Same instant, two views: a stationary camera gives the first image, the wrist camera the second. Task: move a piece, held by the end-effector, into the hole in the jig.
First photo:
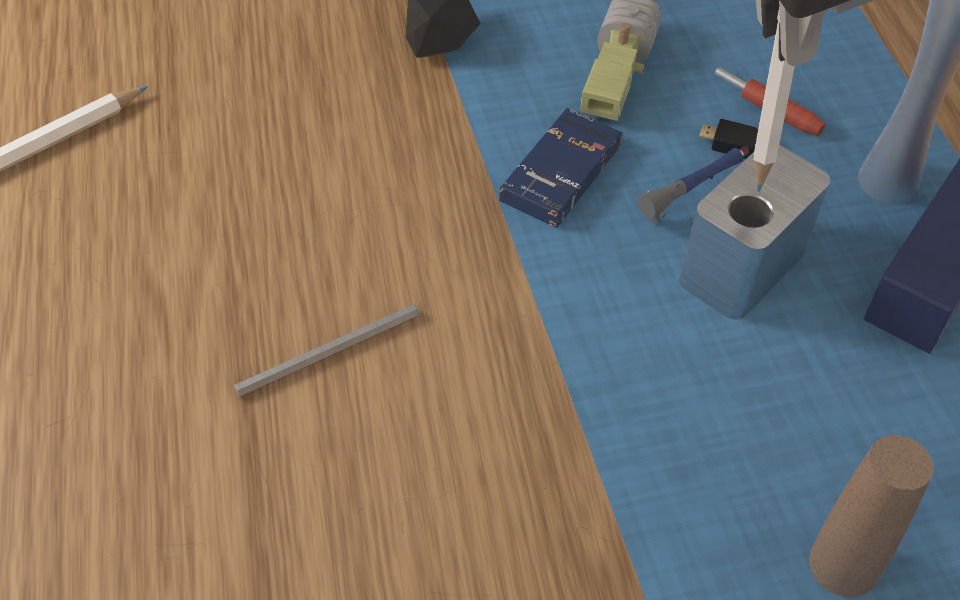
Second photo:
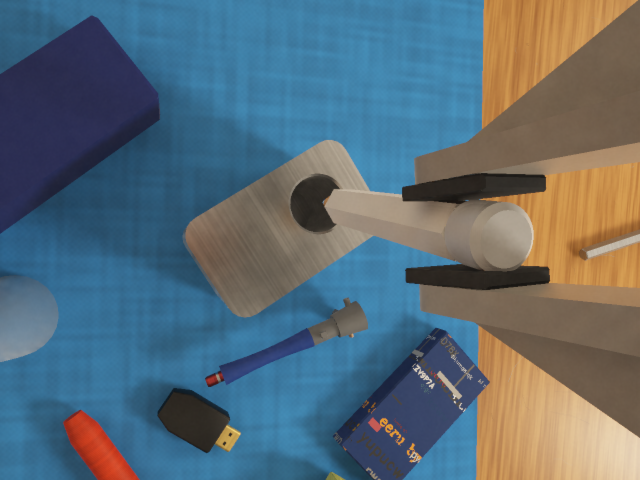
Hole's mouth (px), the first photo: (750,210)
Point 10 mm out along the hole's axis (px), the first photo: (755,193)
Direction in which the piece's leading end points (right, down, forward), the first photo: [0.00, 0.71, 0.71]
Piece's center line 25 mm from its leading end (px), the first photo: (768,140)
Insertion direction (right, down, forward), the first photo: [-0.04, 0.62, 0.79]
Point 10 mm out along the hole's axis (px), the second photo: (327,201)

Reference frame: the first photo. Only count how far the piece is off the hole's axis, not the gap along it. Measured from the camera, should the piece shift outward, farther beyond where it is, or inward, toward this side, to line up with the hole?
Inward
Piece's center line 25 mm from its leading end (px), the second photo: (352,208)
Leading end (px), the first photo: (758,191)
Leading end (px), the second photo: (324,202)
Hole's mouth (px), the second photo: (318,203)
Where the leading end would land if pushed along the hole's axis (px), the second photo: (314,205)

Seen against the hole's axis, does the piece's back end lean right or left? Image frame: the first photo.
Left
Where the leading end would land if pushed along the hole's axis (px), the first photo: (753,209)

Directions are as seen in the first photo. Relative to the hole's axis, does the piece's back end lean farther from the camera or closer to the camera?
Farther
